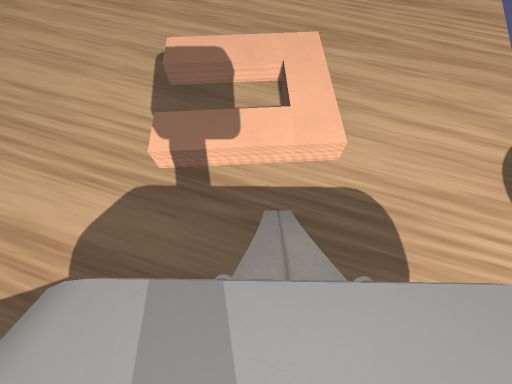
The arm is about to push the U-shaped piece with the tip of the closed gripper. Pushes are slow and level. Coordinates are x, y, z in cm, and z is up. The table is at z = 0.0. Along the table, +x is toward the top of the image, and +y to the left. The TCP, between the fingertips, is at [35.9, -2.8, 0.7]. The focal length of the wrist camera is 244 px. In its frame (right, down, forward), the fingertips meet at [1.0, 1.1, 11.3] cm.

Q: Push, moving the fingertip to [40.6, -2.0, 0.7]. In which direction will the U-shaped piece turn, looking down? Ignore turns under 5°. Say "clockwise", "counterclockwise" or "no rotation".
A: no rotation

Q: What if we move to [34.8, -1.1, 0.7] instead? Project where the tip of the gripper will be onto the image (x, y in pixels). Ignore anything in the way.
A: [240, 238]

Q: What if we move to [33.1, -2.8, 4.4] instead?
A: [290, 265]
